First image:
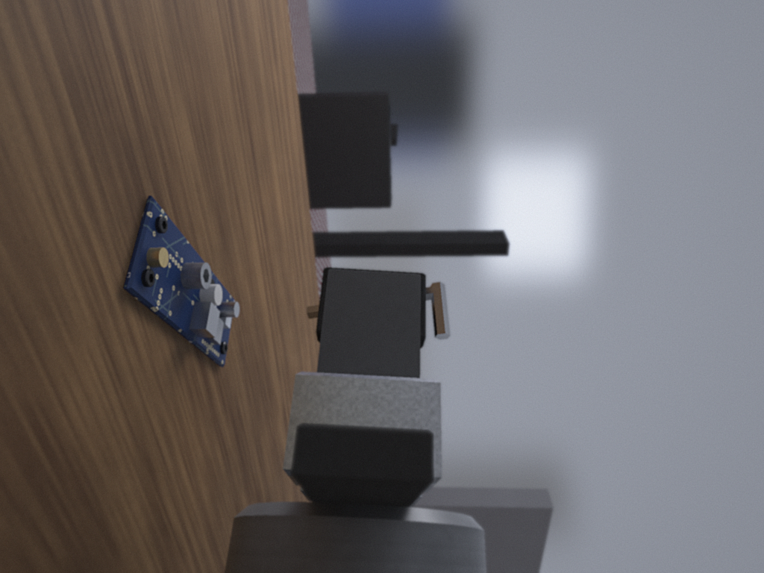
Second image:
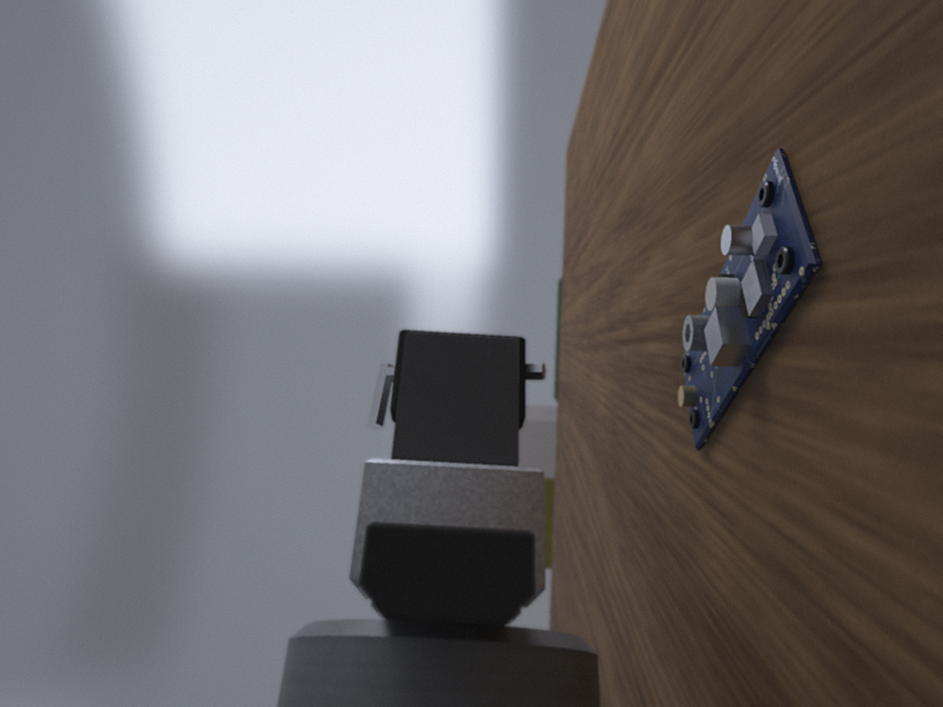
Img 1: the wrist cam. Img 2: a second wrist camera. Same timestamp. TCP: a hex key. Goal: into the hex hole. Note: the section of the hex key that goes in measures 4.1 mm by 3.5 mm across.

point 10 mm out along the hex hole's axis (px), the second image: (641, 331)

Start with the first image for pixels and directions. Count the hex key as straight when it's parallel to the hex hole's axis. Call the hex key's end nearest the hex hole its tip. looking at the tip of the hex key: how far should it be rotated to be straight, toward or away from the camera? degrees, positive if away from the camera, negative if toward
-10°

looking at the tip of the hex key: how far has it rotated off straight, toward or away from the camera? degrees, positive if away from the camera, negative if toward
+10°
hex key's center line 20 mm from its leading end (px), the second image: (455, 373)
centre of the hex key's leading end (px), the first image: (308, 312)

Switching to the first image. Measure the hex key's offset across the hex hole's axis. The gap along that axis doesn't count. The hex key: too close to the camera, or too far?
Too close

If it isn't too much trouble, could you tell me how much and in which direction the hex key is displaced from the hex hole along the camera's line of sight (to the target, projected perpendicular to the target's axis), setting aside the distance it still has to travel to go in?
4.4 mm toward the camera
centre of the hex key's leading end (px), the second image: (544, 371)

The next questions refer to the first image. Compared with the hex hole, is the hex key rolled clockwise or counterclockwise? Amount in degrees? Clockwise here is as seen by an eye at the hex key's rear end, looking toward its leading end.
4° clockwise
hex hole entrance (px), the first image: (206, 275)
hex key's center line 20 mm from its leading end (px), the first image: (376, 301)
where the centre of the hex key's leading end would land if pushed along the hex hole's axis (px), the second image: (695, 376)

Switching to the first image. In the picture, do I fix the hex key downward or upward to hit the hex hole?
Fix it upward in the picture.
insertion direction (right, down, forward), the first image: [-1.00, 0.00, 0.05]
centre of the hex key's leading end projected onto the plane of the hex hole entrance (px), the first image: (199, 312)
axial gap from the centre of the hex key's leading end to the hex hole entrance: 31.4 mm
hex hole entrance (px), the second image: (687, 333)
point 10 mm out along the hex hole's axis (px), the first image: (239, 275)
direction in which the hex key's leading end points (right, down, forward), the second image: [0.96, -0.03, -0.29]
